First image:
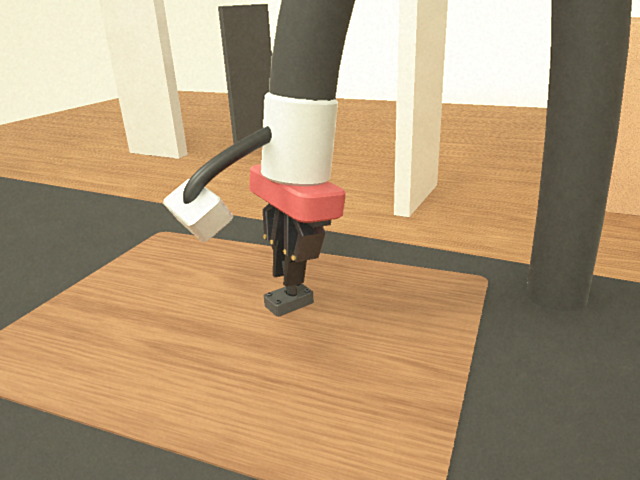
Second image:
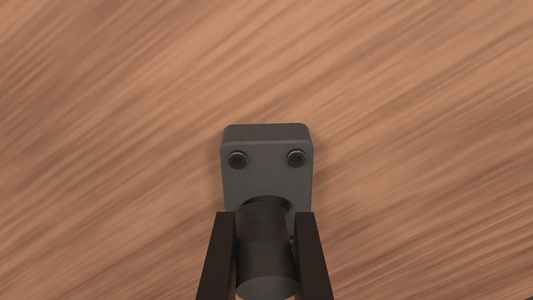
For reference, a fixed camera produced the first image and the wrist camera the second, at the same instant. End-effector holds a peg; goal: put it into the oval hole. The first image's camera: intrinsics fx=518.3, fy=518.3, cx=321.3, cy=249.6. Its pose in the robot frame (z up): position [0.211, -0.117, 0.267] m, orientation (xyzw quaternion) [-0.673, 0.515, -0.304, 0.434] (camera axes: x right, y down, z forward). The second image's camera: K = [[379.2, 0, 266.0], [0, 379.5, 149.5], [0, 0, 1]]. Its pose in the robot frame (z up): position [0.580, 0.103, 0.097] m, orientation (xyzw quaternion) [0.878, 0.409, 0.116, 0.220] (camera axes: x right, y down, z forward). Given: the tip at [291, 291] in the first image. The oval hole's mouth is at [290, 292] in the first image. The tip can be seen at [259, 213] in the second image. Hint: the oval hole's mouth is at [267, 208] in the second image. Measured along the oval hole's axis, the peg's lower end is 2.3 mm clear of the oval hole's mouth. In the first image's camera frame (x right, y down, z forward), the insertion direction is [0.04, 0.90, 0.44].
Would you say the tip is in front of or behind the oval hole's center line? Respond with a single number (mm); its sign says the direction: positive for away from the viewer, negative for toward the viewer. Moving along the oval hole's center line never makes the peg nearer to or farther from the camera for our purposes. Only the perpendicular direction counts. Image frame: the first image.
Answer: -2
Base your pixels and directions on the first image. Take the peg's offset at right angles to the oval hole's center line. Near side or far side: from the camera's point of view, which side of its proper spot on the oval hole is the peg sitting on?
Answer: Near side
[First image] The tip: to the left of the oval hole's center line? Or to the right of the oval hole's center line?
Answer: right
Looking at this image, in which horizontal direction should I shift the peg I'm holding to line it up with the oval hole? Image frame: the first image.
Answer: To the left.
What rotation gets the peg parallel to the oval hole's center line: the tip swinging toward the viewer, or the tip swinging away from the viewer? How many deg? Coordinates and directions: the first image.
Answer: 2° away
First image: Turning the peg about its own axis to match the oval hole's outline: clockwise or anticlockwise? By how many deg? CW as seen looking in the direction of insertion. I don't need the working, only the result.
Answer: 1° anticlockwise
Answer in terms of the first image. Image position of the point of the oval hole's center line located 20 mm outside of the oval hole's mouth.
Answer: [289, 275]
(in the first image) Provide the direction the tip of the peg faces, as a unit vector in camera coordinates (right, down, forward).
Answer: [0.11, 0.90, 0.42]
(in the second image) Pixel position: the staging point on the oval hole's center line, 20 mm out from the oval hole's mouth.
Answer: [268, 251]
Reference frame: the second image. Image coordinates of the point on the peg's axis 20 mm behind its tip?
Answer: [264, 254]
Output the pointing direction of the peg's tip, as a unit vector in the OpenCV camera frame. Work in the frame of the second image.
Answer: [-0.08, -0.44, 0.90]
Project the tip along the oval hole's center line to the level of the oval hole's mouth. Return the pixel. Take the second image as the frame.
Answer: [259, 209]
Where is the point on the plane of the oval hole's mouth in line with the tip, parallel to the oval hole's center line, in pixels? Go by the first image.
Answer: [291, 293]
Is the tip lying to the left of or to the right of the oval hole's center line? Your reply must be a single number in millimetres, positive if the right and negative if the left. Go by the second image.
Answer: -3
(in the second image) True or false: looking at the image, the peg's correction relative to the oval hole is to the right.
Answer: True
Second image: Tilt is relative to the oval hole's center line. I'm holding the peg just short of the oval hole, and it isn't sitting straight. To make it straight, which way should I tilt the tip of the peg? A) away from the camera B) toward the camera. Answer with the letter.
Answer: B
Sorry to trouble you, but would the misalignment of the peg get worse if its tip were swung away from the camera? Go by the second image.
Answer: Yes
